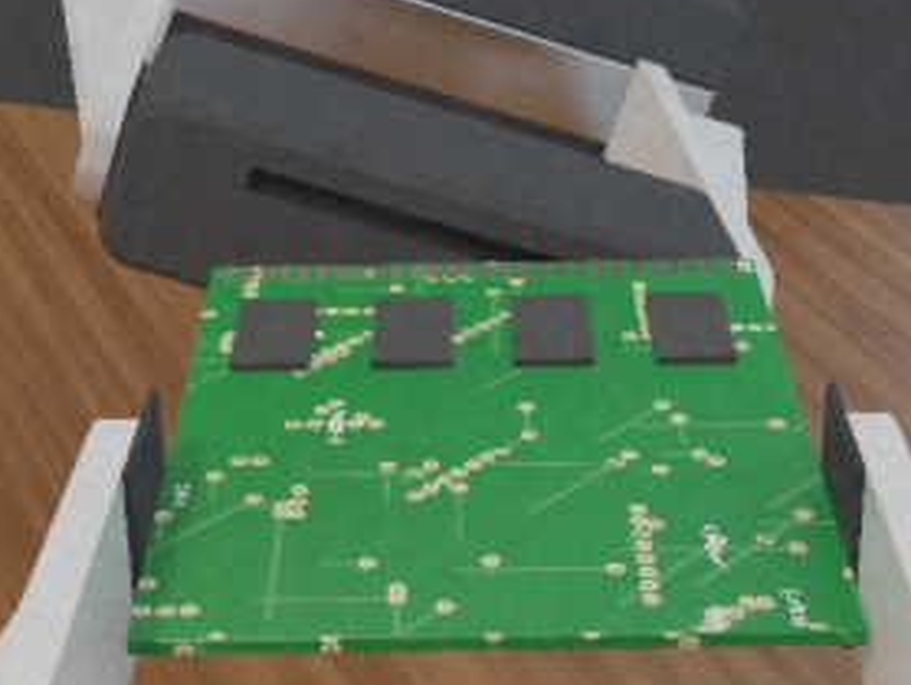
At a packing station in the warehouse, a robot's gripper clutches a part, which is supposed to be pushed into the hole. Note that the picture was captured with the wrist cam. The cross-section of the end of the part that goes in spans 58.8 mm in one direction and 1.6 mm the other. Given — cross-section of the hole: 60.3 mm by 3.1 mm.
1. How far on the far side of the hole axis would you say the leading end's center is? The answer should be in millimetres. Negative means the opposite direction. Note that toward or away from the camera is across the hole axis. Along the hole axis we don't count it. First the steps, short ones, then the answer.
Leading end at (482, 268), hole at (485, 249)
Gap along the axis ≈ 25.9 mm
Pushed straight in, it lands at (471, 196)
Its miss has a component of 53.7 px to the near side
Scale that way ≈ 7.8 px/mm
Offset = 53.7 / 7.8 = 6.9 mm
So: -6.9
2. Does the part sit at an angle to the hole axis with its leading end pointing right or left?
Right
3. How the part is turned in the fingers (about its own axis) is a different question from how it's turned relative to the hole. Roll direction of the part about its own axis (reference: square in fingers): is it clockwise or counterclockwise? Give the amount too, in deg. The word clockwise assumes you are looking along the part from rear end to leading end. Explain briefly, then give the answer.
Across its leading end, its midline runs from (222, 273) to (744, 264)
Square in the fingers, that would run from (222, 273) to (744, 264)
So it's rolled about 0°
So: 0 degrees
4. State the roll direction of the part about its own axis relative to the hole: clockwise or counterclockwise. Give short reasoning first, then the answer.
Across its leading end, its midline runs from (222, 273) to (744, 264)
Matched to the hole, that would run from (231, 193) to (725, 341)
So it's rolled about 19° counterclockwise
So: Counterclockwise
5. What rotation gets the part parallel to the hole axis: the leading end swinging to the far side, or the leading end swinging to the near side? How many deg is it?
6 degrees to the far side
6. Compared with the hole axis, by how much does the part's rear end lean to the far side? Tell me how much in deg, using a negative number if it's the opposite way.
6
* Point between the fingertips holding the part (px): (492, 470)
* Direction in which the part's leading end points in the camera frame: [0.00, -0.44, 0.90]
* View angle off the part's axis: 26 degrees
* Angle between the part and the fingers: 3 degrees
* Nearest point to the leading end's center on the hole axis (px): (498, 325)
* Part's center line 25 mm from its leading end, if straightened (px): (496, 354)
